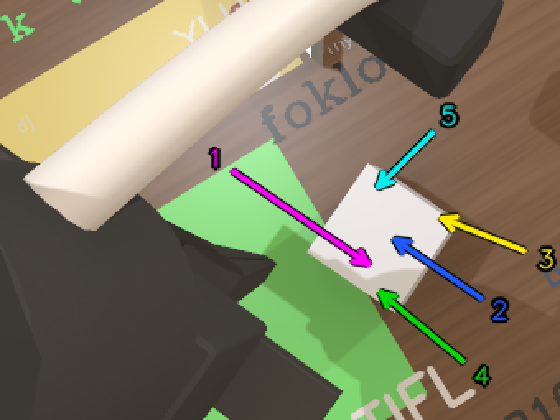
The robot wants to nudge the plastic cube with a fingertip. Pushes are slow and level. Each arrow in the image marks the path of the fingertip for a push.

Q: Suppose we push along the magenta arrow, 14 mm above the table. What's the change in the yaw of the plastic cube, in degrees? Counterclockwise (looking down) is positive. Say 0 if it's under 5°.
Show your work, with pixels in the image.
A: The push goes from (233, 171) to (367, 263).
In the image, it goes mostly right.
The center of mass is at (387, 236).
The push's line passes below the center of mass.
Pushing right, below the center of mass, turns it counterclockwise.
Answer: 27
